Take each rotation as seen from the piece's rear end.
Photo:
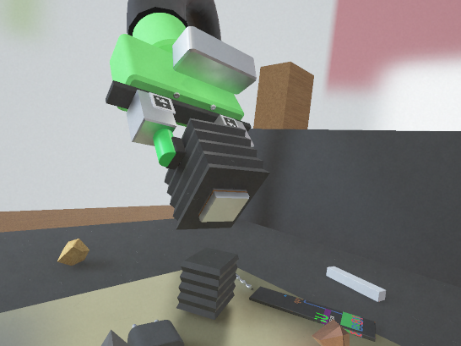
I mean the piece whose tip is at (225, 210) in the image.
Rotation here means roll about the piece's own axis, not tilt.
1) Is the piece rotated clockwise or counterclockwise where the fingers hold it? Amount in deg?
Clockwise, 7°
